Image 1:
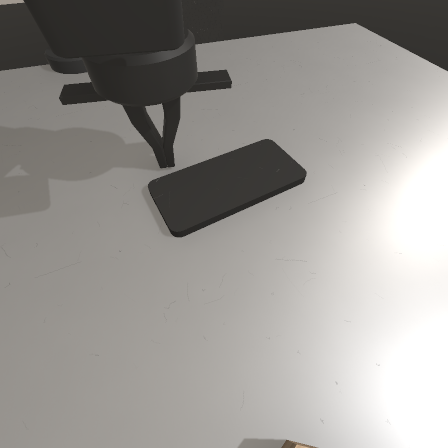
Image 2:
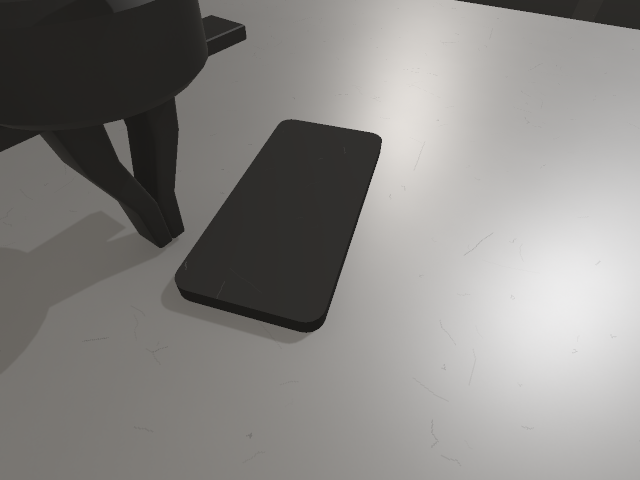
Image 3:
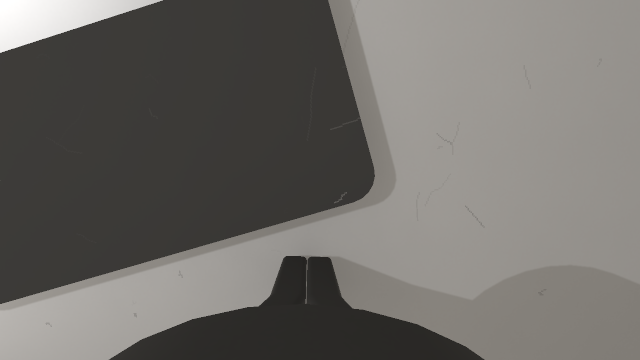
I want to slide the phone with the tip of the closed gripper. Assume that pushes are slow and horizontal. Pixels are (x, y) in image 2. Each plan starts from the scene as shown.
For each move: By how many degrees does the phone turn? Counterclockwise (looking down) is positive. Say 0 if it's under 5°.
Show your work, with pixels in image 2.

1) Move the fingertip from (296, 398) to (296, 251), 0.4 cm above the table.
Center of mass: (297, 201)
The line of the push goes through the center of mass.
That leaves almost no lever to turn it.
Answer: 0

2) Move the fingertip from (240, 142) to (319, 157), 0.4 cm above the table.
Center of mass: (297, 201)
Looking along the push, its line passes 4.0 cm left of the center of mass.
Pushing on the left turns it clockwise.
Answer: -26

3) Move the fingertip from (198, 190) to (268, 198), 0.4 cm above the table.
Center of mass: (297, 201)
The line of the push goes through the center of mass.
That leaves almost no lever to turn it.
Answer: 0

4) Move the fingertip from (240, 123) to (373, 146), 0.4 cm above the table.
Center of mass: (297, 201)
Looking along the push, its line passes 6.0 cm left of the center of mass.
Pushing on the left turns it clockwise.
Answer: -39

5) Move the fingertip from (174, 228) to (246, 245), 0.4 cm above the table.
Center of mass: (297, 201)
Looking along the push, its line passes 3.6 cm right of the center of mass.
Pushing on the right turns it counterclockwise.
Answer: 19
